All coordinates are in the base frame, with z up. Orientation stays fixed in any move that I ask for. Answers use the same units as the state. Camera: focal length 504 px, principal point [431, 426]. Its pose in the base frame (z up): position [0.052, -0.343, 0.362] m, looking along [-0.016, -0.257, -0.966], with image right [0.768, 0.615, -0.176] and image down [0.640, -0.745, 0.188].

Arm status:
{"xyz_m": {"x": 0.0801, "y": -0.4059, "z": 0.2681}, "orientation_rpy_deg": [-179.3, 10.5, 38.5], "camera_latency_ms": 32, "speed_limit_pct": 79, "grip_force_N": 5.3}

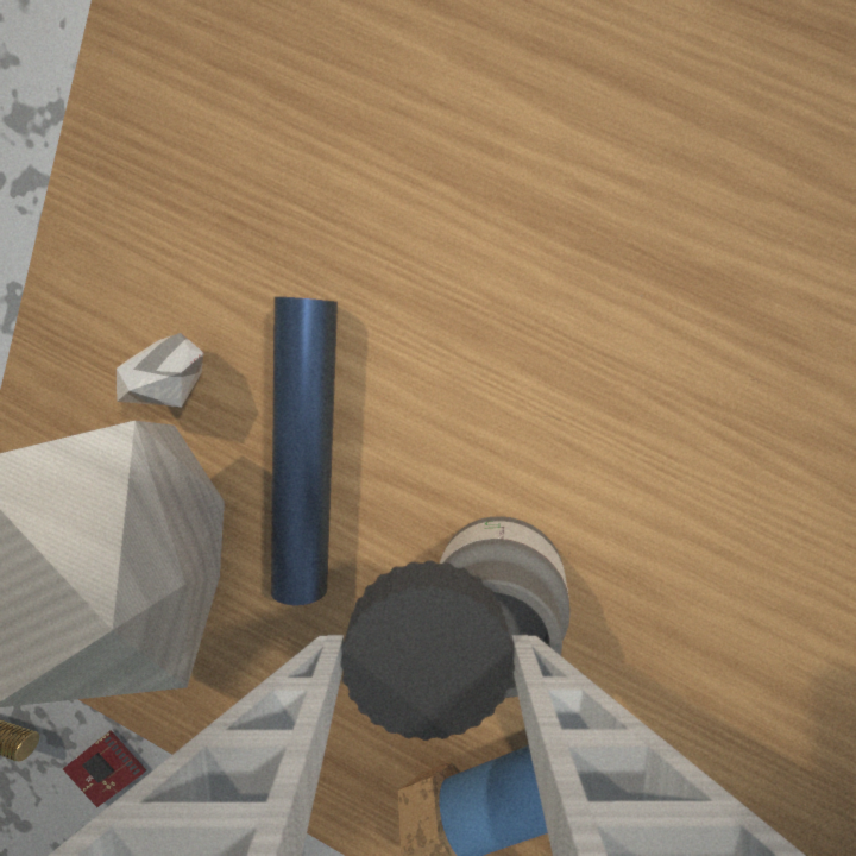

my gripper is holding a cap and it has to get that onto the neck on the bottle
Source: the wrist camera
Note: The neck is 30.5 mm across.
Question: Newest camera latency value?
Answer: 32 ms
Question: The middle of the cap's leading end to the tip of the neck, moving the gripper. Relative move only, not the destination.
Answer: {"x": 0.0143, "y": 0.0058, "z": -0.0060}
